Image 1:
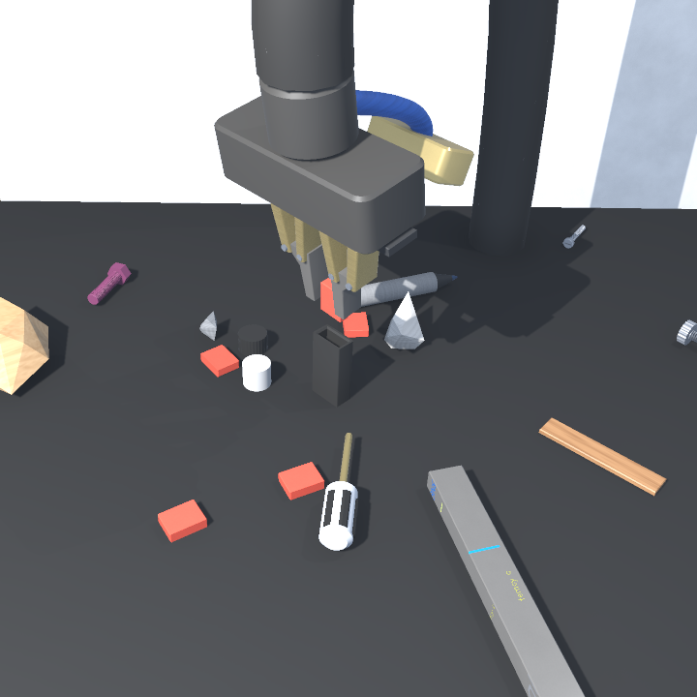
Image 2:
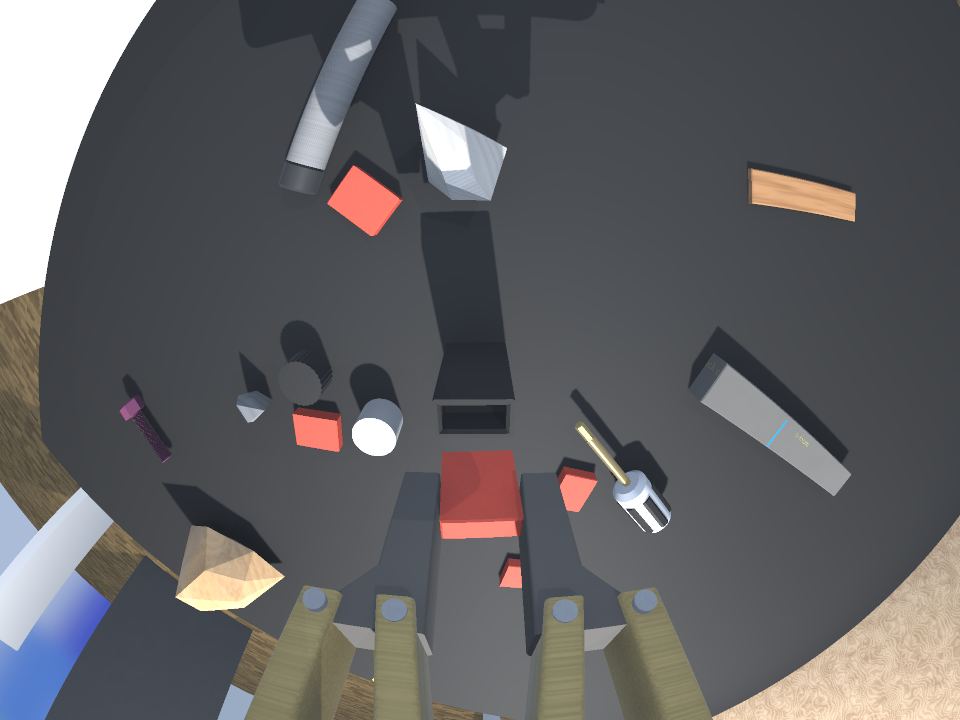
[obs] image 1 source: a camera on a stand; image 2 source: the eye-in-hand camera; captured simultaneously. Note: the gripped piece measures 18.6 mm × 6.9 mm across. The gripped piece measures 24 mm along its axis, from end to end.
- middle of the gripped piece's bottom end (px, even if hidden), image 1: [334, 313]
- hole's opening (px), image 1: [333, 336]
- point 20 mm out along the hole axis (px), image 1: [333, 312]
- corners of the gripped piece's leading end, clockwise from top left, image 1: [322, 309], [328, 305], [346, 318], [340, 322]
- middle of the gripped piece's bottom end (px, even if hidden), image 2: [477, 459]
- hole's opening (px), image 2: [473, 419]
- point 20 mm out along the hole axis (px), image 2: [472, 457]
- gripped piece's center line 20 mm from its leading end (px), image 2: [481, 516]
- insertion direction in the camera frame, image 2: [0.00, -0.38, 0.92]
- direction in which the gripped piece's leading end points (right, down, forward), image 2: [-0.05, -0.46, 0.88]
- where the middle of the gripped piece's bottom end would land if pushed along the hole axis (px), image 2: [477, 421]
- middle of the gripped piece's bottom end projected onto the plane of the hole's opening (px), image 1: [333, 337]

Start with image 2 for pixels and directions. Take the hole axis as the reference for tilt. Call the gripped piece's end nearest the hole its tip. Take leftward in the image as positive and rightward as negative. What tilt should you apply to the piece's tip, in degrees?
-3°

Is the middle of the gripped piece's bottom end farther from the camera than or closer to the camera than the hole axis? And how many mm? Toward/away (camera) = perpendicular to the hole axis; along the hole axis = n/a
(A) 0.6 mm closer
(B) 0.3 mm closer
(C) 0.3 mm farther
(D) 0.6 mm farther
D

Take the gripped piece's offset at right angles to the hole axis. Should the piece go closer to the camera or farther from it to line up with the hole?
Closer

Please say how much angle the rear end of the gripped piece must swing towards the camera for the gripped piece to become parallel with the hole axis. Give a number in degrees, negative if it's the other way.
5

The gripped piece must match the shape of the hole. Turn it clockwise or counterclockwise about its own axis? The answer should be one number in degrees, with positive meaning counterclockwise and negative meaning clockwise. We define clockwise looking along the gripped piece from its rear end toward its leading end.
1

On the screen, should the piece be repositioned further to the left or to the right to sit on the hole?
It should be repositioned further to the left.

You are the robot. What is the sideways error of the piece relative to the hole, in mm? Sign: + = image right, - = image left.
+1.3 mm
